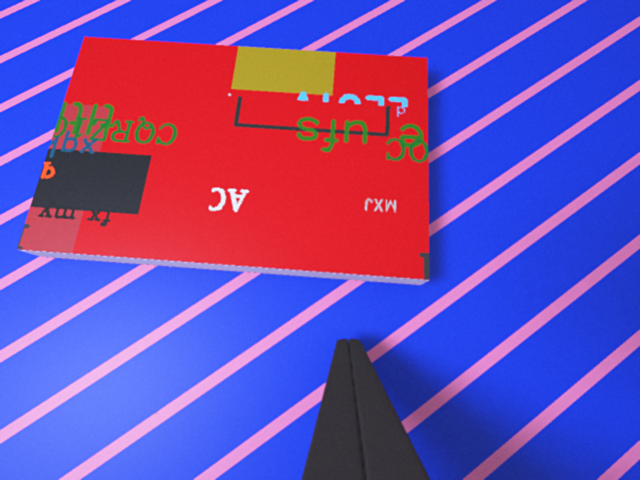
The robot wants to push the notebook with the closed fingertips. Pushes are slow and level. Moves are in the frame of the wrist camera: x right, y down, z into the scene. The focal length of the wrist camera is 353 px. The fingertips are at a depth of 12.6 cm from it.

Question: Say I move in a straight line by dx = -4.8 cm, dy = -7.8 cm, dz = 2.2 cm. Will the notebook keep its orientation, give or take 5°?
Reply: Yes

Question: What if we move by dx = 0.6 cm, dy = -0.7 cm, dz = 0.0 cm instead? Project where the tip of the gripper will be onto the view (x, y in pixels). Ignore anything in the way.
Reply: (364, 324)
